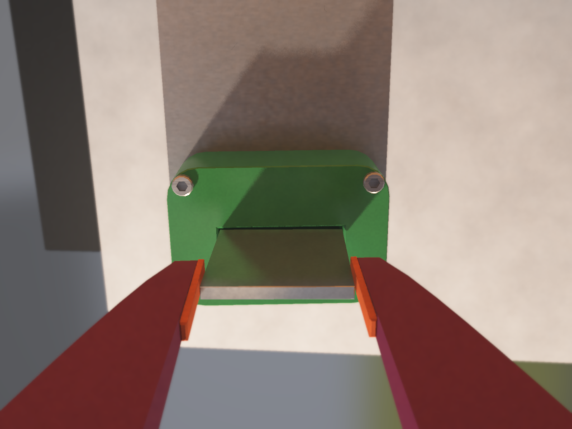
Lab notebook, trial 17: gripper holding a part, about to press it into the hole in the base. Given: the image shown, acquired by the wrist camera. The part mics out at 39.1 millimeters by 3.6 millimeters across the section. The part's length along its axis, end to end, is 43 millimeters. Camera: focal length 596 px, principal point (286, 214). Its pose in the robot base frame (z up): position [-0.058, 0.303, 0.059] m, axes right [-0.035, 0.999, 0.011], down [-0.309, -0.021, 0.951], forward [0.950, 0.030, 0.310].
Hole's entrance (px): (281, 235)
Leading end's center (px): (281, 234)
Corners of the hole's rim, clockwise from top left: (218, 228), (343, 226), (343, 241), (218, 243)
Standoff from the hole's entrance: 0.9 mm
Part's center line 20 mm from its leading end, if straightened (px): (282, 258)
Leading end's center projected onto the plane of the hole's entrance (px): (281, 233)
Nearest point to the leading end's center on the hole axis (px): (281, 236)

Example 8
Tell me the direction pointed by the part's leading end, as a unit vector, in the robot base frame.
[1.00, 0.05, 0.00]

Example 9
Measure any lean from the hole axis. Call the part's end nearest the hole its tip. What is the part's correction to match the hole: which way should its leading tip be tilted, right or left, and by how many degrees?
Left, 2 degrees

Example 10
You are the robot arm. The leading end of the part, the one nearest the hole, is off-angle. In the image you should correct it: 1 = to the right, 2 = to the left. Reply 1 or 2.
2

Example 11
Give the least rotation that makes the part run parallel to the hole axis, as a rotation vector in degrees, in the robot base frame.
[0, 0, -2]
